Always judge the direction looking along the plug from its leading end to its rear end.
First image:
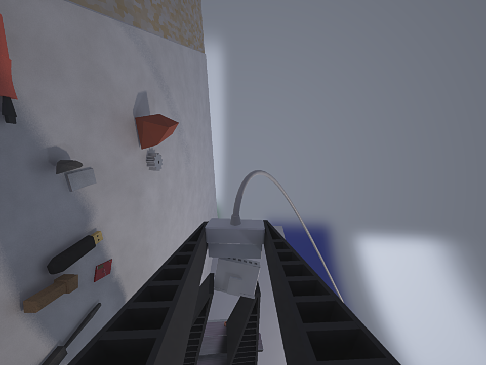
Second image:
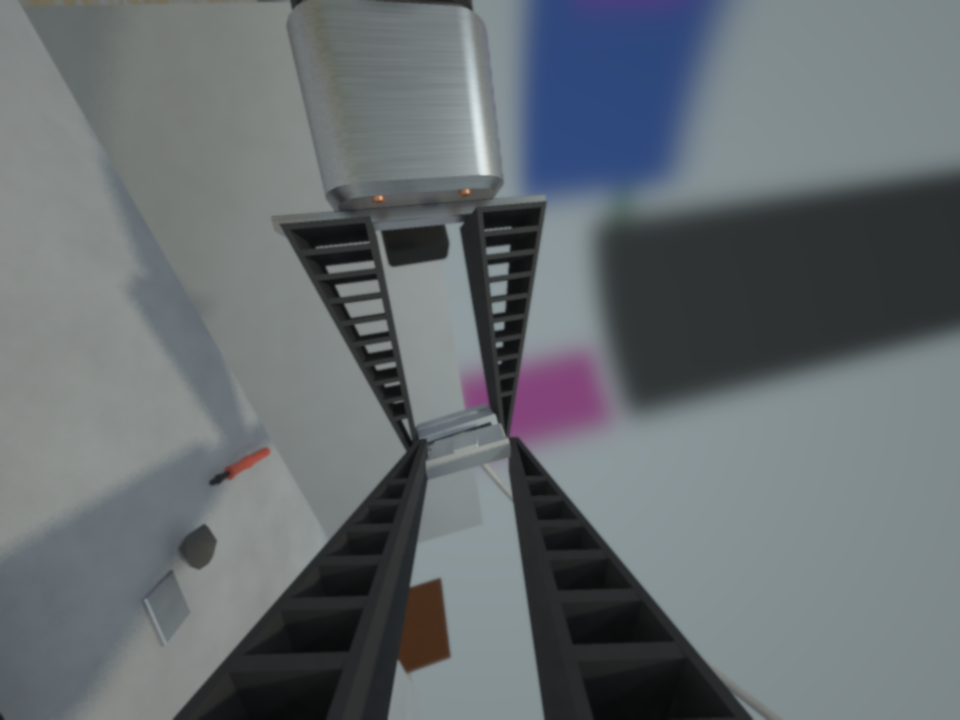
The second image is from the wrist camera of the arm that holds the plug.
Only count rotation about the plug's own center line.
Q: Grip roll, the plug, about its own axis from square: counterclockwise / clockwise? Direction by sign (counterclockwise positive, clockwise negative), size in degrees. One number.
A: -14.7
